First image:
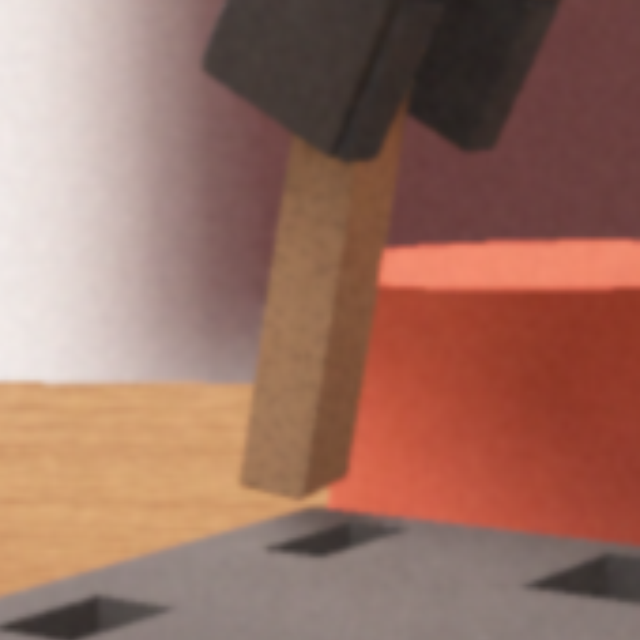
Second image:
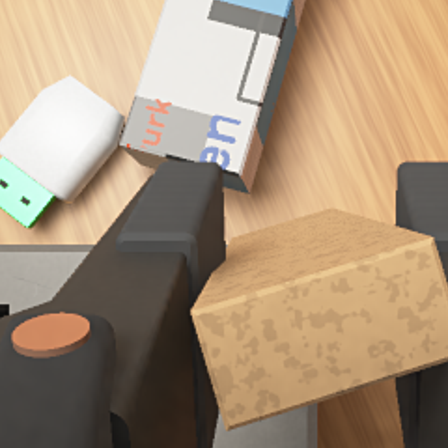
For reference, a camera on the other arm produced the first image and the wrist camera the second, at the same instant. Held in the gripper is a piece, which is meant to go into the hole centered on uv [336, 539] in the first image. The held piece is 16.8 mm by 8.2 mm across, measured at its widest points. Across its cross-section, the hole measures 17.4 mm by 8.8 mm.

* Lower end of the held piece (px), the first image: [294, 482]
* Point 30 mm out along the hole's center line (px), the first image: [330, 277]
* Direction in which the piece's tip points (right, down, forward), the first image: [-0.15, 0.98, 0.13]
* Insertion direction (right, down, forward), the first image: [0.02, 1.00, 0.09]
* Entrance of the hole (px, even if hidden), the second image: [219, 338]
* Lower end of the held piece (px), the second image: [289, 246]
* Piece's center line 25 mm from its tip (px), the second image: [295, 259]
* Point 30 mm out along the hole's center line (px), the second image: [191, 338]
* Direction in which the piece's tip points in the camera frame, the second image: [-0.07, 0.02, 1.00]
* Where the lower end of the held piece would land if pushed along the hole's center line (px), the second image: [290, 248]
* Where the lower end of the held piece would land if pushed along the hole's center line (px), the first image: [294, 509]
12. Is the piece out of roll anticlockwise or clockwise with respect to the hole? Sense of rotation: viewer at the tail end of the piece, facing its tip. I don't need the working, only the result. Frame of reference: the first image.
Anticlockwise
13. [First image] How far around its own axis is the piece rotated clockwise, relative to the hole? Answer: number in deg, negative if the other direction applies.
-16.9
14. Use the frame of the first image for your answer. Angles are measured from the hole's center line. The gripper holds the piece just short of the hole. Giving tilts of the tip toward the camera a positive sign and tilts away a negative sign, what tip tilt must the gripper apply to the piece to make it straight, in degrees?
+2.5°
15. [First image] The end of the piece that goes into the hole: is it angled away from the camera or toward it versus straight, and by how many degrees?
Away from the camera, 2.5°
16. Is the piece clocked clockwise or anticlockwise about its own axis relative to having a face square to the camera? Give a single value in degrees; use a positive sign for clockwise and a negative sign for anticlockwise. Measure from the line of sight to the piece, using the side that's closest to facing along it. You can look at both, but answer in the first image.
18.3
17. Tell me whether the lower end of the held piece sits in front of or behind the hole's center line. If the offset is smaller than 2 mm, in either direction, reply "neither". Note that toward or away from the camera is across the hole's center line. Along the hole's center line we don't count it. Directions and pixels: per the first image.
Behind
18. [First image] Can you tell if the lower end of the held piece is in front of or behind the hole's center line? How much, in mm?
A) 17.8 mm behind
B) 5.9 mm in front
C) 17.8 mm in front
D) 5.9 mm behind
A
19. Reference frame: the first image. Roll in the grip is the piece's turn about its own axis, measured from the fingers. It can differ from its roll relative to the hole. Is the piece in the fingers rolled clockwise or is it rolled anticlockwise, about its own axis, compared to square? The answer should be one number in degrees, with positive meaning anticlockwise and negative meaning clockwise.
16.5
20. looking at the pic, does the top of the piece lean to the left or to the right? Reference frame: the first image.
right
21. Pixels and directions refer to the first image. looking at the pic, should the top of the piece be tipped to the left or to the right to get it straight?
left
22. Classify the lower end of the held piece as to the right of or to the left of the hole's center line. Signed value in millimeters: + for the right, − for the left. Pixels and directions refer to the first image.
-4.8
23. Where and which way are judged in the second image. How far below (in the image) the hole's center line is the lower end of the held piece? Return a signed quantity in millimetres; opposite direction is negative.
-14.5
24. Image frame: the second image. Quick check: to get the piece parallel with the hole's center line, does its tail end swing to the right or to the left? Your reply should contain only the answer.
Left
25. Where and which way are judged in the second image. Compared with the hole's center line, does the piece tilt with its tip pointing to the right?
No
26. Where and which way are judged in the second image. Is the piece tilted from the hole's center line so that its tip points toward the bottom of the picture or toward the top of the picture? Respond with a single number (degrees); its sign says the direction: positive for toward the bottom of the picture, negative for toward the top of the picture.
-9.7
